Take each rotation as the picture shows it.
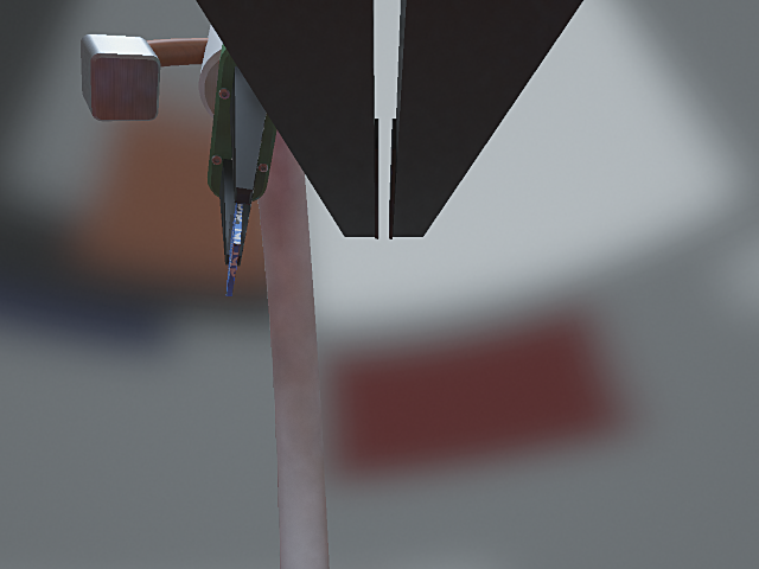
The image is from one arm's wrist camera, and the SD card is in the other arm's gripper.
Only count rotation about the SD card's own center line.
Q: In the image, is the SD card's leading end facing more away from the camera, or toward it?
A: toward
